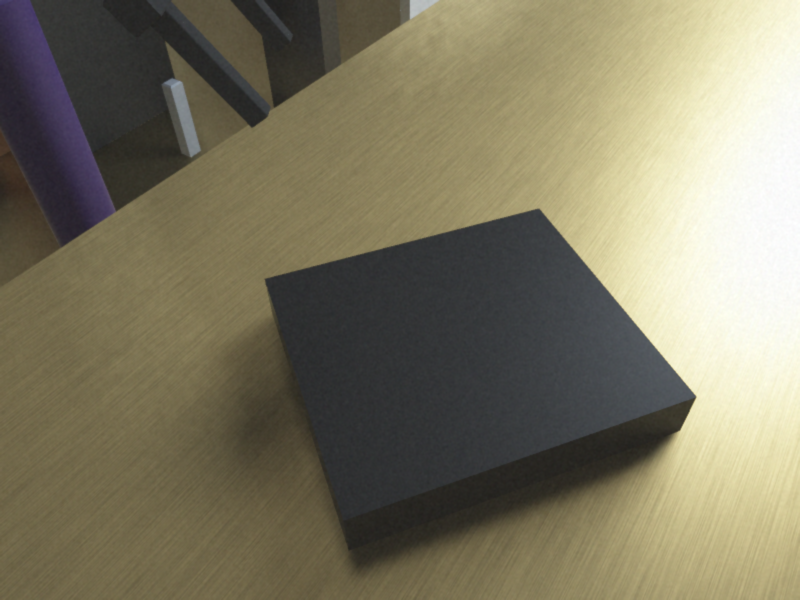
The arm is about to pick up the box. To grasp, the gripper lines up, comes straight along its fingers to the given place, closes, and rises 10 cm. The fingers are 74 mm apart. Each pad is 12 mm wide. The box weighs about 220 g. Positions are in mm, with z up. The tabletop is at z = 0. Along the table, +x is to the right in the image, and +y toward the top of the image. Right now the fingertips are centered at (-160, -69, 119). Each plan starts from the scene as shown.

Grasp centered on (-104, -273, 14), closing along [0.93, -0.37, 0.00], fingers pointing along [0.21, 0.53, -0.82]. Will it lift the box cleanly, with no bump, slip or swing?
No

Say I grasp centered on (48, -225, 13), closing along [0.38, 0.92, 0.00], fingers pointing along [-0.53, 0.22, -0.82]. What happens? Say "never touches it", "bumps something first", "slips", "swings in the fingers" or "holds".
slips

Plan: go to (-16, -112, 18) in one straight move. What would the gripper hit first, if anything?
The box

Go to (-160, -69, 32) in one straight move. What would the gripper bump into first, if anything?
Nothing

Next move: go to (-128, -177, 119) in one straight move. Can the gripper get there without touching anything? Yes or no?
Yes

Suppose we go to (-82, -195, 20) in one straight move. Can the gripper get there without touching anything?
No.
